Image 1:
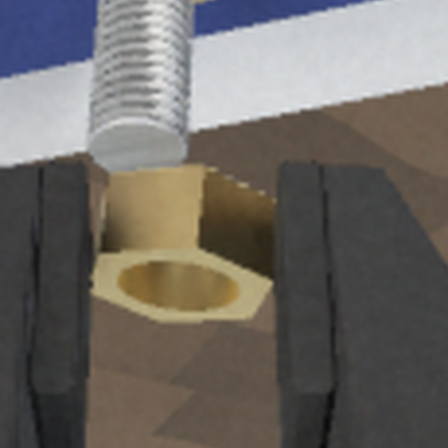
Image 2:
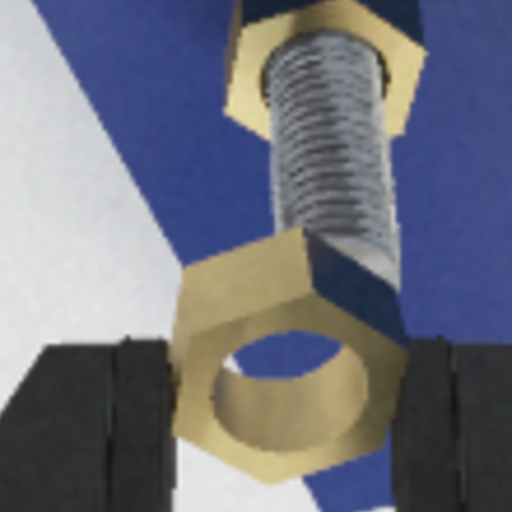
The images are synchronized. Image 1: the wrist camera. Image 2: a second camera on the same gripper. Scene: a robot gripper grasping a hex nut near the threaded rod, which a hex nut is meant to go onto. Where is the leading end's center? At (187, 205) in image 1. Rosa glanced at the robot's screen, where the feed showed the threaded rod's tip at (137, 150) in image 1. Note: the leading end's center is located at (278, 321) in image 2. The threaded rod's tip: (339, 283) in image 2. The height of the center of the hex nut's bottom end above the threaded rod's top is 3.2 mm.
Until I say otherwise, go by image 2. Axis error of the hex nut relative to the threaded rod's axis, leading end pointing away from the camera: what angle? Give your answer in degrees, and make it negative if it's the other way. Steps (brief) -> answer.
Leading end at (278, 321)
10 mm back along its center line: (301, 469)
If it were straight, that would be at (286, 492)
The difference has a component of 19.6 px towards the camera
At about 15.17 px/mm, that's 19.6 / 15.17 = 1.3 mm
Its back end leans asin(1.3 / 10) = 7° that way, so its leading end points away from the camera
=> +7
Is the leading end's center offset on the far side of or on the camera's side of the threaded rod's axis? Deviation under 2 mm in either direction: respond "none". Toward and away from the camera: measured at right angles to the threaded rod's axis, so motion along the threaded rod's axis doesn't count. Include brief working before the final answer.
Image 2: leading end at (278, 321), threaded rod at (339, 283)
Image 1: leading end at (187, 205), threaded rod at (137, 150)
Let g be the gap along the axis, d the offset away from image 2's camera, and s the offset to the right in image 2
s ≈ -2.9 mm
In image 2 it looks 1.5 mm out along the axis: 0.7 g + 0.71 d + 0.02 s = 1.5
In image 1 it looks 2.9 mm out along the axis: 0.81 g - 0.58 d + 0.07 s = 2.9
Solving: g = 3.2 mm, d = -0.9 mm
=> none
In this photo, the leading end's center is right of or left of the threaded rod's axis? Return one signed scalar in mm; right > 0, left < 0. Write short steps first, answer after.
Leading end at (278, 321), threaded rod at (339, 283)
Gap along the axis ≈ 3.2 mm
Pushed straight on, it lands at (276, 273)
Its miss has a component of 62.7 px left
Scale that way ≈ 21.32 px/mm
Offset = 62.7 / 21.32 = 2.9 mm
=> -2.9
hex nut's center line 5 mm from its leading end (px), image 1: (178, 285)
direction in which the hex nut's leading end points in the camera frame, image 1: [0.10, -0.90, 0.42]
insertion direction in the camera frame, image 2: [-0.03, -0.76, 0.65]
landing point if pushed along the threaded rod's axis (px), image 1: (188, 160)
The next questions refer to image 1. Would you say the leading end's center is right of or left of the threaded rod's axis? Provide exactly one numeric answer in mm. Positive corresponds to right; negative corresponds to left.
+3.0
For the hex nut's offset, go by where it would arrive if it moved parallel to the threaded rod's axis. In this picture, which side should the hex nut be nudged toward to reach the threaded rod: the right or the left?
It should be nudged toward the left.
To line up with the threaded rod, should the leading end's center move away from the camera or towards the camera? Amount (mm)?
towards, 0.7 mm
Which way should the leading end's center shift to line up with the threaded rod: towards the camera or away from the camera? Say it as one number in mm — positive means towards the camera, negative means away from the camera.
+0.7
